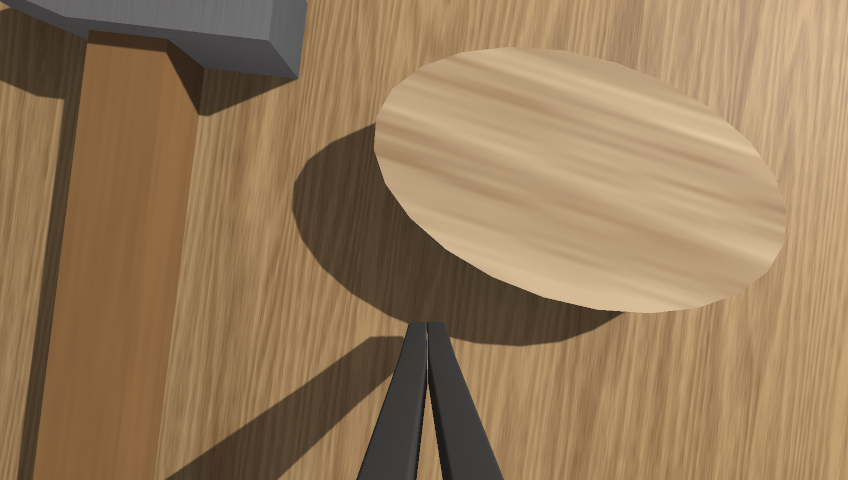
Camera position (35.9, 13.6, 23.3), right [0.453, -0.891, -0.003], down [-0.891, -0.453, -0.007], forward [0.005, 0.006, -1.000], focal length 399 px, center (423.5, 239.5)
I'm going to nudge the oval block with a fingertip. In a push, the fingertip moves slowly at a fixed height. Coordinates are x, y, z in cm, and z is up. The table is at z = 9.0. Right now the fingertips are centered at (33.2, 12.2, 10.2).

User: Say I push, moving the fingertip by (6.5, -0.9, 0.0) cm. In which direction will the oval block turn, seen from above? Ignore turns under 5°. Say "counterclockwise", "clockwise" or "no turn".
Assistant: clockwise
